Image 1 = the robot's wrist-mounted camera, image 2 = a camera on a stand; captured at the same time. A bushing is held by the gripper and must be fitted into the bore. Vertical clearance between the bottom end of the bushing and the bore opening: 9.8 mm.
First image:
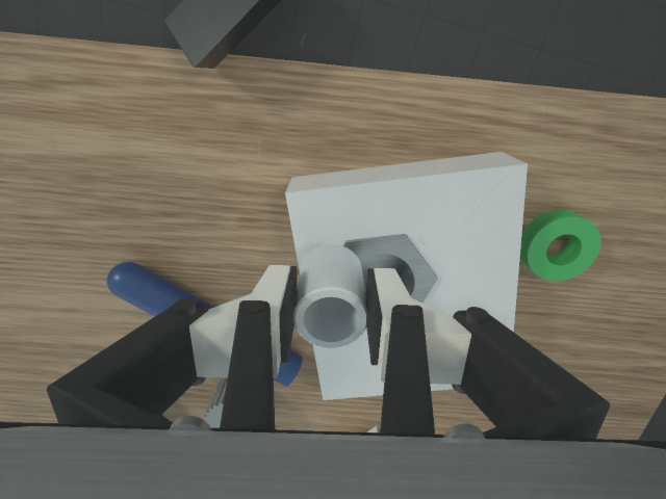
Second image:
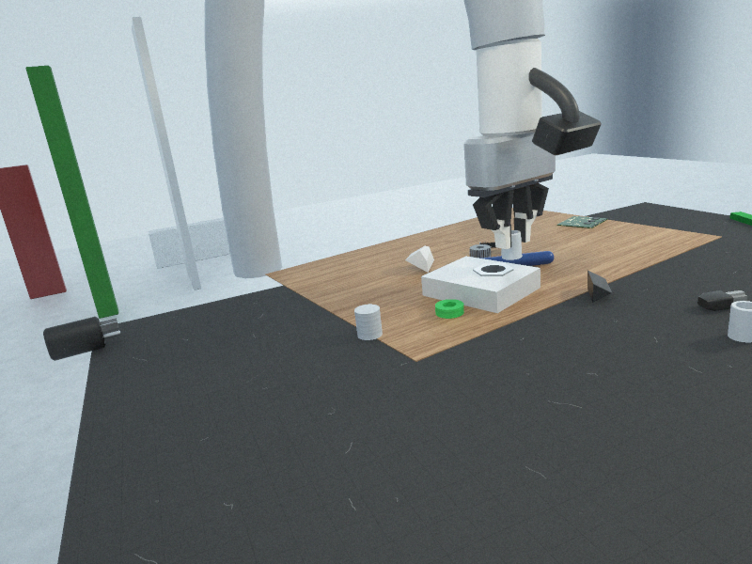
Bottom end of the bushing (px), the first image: (331, 271)
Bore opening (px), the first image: (380, 284)
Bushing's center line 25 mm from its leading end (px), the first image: (330, 318)
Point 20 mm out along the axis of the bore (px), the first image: (386, 316)
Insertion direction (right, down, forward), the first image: [0.01, -0.41, 0.91]
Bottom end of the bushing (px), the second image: (511, 257)
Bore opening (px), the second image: (493, 268)
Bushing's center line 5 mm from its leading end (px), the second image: (511, 252)
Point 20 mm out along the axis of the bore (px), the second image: (492, 250)
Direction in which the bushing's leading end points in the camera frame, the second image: [0.13, 0.94, 0.30]
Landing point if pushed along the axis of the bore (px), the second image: (512, 266)
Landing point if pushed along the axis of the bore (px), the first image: (331, 258)
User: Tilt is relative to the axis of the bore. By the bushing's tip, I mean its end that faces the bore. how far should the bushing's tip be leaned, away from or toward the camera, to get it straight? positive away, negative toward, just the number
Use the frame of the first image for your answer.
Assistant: +2.0°
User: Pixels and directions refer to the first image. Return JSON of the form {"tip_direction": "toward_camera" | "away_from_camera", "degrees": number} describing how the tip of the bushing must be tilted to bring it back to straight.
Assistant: {"tip_direction": "away_from_camera", "degrees": 2.0}
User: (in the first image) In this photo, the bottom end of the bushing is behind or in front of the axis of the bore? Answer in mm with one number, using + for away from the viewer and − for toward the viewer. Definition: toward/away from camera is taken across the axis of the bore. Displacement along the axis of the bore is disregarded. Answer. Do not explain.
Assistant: -12.1
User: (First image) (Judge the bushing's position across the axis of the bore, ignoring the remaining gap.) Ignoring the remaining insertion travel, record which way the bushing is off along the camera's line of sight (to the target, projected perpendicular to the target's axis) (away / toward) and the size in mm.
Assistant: Toward, 12.1 mm
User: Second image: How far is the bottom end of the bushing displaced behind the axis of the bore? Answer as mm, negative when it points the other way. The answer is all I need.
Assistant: 6.6
